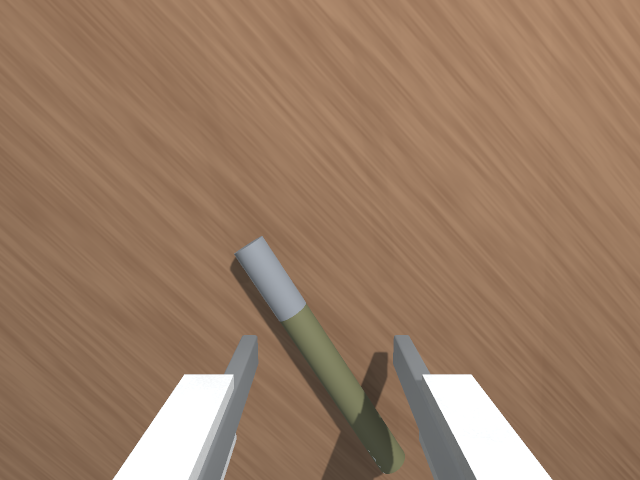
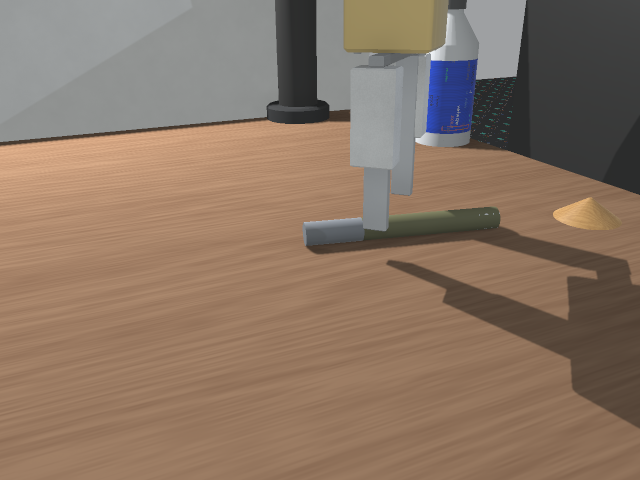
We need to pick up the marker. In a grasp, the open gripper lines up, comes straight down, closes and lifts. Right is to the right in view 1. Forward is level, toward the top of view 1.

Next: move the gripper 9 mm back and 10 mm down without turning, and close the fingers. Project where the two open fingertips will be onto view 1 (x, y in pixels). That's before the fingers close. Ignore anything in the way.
(261, 356) and (388, 356)

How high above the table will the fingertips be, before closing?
8 mm

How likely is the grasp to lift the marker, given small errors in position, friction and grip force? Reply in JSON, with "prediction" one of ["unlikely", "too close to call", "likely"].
{"prediction": "too close to call"}
